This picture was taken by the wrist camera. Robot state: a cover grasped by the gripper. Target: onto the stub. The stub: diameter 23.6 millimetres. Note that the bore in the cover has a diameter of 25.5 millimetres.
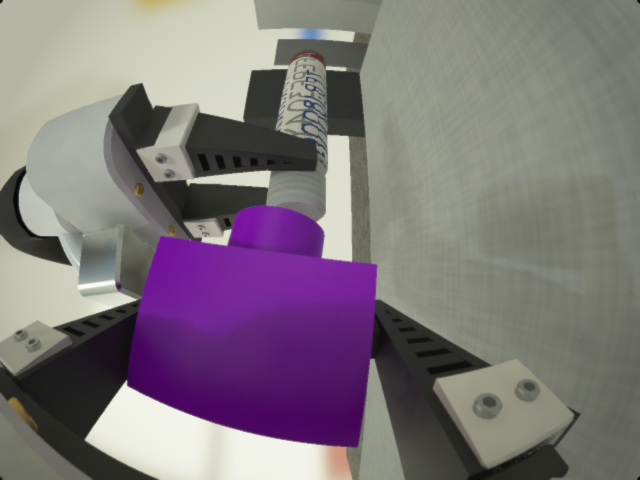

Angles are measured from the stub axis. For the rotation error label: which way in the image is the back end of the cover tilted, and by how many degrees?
Left, 7°
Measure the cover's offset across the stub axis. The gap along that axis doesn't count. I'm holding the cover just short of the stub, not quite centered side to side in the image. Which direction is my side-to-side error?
Leftward.
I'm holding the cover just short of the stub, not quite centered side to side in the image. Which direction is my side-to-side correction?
Rightward.
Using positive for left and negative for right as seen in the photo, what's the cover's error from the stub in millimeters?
+5.4 mm
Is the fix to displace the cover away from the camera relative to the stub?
Yes
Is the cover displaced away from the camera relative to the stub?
No
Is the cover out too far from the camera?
No
